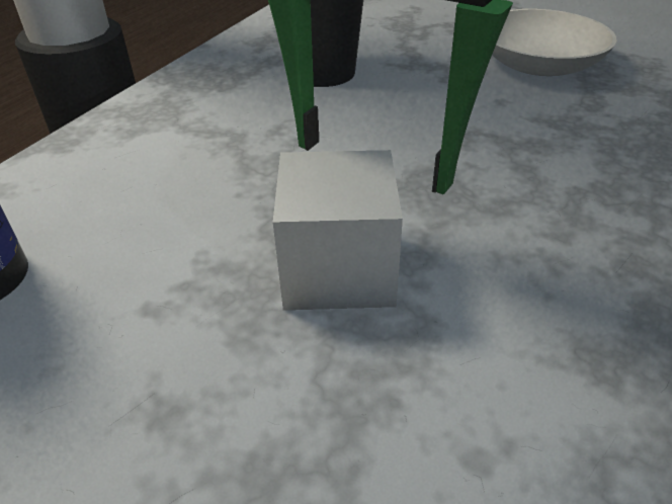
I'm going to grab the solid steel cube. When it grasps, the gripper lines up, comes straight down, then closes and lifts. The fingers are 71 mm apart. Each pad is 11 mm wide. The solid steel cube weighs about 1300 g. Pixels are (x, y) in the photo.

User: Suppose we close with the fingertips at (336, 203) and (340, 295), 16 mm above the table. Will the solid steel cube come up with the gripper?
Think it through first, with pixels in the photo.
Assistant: Way in: clear.
The fingers overlap it by 39 mm from their tips.
Width at the pads: 55 mm
Once gripped, the pads press on it head-on.
Weight: about 1300 g
Center of mass: (337, 228), 1 mm horizontally from the middle of where it's gripped
The pads can hold that.
Answer: Yes
